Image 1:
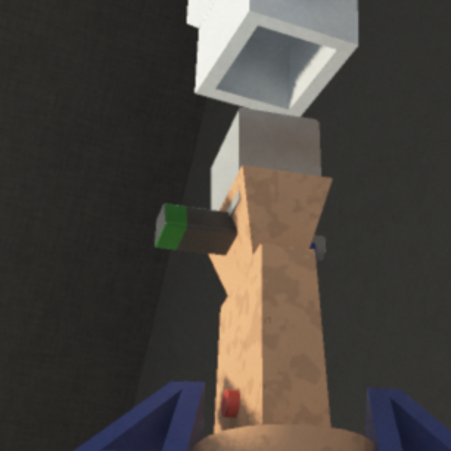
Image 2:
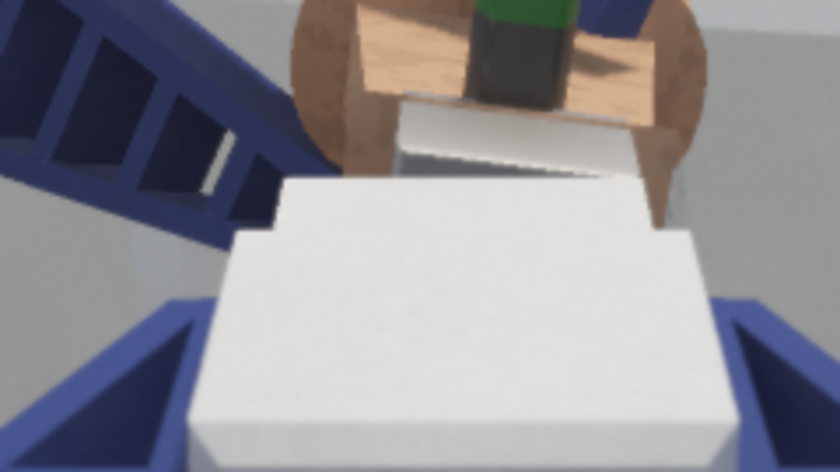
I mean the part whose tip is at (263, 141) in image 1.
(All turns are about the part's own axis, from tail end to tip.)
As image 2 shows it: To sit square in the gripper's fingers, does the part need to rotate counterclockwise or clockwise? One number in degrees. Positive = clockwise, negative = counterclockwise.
17
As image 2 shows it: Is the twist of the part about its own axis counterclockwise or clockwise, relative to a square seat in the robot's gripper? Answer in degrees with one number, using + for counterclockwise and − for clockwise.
17
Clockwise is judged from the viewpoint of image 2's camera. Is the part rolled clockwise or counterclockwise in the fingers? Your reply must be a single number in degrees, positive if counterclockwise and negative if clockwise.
17
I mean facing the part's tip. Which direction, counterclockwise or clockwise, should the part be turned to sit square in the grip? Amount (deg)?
clockwise, 17°
